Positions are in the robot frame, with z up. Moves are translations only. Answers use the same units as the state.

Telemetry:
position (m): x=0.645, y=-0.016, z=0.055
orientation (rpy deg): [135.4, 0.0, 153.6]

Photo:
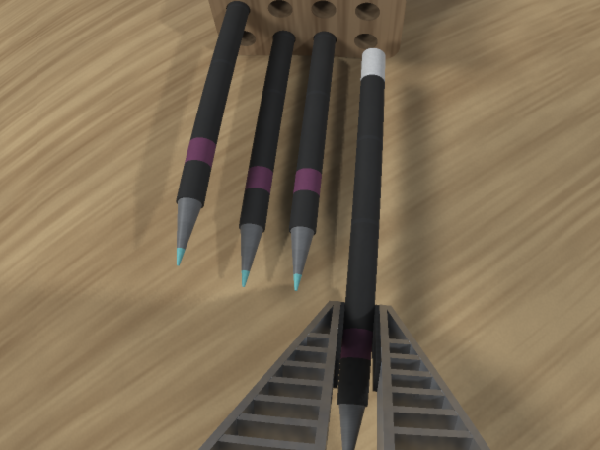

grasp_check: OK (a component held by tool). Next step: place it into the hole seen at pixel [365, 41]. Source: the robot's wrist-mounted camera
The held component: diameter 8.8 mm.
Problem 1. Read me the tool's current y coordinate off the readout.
-0.016
